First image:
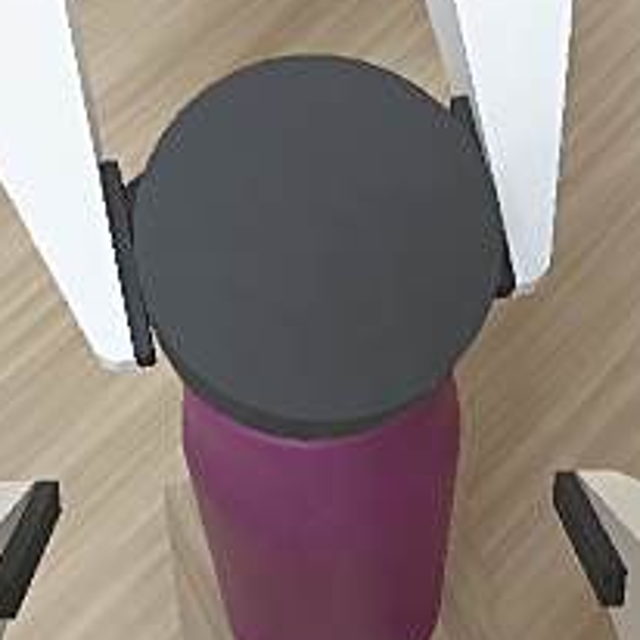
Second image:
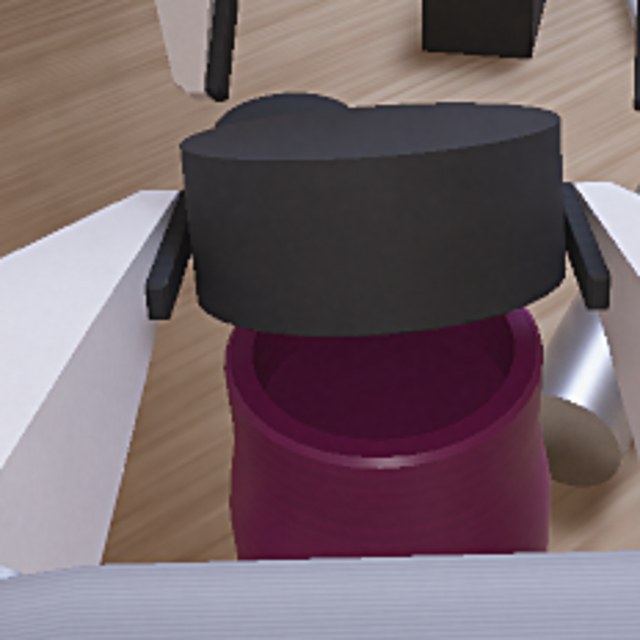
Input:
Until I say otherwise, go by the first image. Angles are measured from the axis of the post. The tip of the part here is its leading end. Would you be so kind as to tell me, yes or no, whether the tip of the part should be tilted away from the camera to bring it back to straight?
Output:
No

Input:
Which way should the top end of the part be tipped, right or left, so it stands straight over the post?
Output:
It should be tipped left.

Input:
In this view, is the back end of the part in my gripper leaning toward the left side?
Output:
No
